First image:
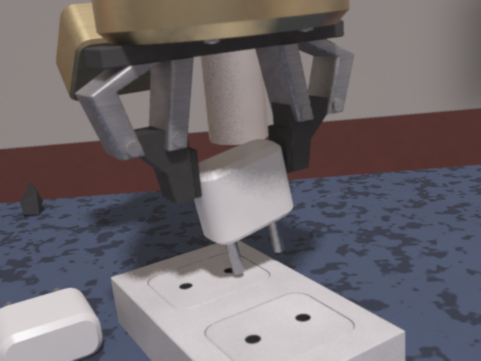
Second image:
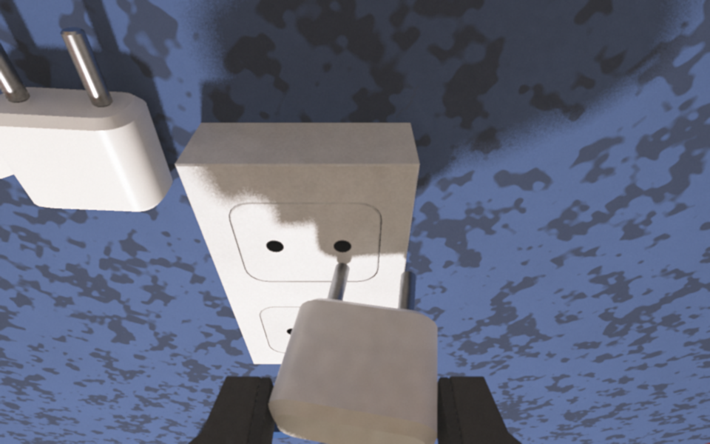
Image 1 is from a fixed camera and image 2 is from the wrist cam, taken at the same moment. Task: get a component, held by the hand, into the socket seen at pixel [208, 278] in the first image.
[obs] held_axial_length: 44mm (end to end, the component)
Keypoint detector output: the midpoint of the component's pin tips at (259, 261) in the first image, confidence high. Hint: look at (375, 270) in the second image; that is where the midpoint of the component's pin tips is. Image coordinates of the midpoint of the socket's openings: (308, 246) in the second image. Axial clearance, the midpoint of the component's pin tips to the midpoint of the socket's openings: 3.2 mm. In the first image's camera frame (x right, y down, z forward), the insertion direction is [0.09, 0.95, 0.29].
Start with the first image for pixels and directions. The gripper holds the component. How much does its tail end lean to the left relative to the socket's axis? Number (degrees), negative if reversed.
8

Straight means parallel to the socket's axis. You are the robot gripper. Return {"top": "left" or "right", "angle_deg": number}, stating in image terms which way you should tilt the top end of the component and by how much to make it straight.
{"top": "right", "angle_deg": 8}

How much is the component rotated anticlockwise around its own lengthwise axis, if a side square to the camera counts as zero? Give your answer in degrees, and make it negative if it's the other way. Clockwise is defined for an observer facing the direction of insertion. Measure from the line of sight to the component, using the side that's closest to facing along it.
27

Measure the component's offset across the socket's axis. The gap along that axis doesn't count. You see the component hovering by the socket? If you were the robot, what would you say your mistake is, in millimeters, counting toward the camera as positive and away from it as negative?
-3.1 mm

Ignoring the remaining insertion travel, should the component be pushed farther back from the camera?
No.

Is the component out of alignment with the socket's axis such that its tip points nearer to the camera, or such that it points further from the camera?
further

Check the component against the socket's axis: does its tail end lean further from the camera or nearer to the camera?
nearer
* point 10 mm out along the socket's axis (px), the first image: (205, 253)
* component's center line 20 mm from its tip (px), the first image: (248, 214)
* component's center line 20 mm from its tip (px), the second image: (365, 332)
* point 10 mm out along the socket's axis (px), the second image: (305, 274)
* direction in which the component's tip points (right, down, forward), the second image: [0.16, -0.67, 0.72]
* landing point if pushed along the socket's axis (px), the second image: (374, 262)
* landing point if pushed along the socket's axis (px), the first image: (260, 268)
